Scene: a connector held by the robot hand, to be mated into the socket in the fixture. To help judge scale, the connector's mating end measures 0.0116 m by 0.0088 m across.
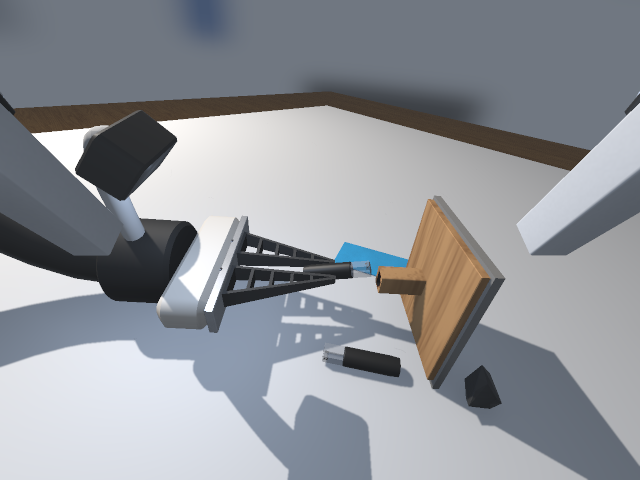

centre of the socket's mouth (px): (378, 279)
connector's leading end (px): (370, 268)
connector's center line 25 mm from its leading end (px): (339, 270)
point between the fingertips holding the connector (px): (334, 271)
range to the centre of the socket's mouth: 22.1 cm
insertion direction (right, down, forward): [1.00, 0.06, 0.04]
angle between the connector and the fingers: 22.0°
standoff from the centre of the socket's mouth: 4.4 mm
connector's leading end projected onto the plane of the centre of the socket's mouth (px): (376, 269)
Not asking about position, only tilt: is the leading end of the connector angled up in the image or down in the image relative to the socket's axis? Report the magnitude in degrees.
6.6° up
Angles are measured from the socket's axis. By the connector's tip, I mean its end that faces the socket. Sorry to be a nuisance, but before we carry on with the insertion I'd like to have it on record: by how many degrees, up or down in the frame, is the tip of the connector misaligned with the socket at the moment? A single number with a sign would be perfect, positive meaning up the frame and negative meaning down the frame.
+6.6°
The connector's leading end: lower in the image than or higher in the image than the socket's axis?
higher
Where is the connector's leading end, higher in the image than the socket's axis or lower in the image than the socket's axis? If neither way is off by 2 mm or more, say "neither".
higher
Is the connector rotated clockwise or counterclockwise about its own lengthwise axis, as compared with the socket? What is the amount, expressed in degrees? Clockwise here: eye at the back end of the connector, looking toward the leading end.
Unclear from this view: probably between 23.0° clockwise and 10.0° counterclockwise. A closer look or another angle would help.
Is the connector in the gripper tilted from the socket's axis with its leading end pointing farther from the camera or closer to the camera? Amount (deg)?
20.6° closer
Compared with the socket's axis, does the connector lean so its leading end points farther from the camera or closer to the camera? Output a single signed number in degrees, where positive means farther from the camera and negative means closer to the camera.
-20.6
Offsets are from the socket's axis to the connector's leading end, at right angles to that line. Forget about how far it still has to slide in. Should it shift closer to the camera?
Yes
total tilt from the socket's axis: 21.6°
